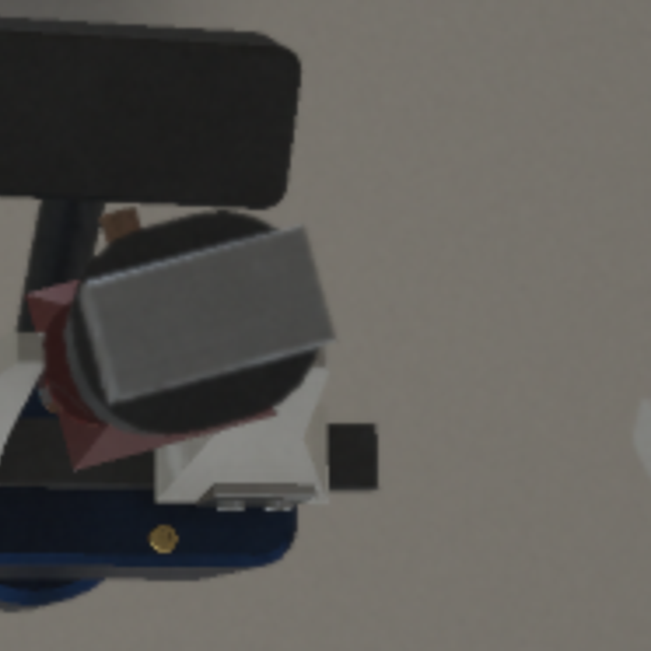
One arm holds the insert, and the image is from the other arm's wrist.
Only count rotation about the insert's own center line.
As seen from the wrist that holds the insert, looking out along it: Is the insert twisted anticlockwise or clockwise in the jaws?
clockwise
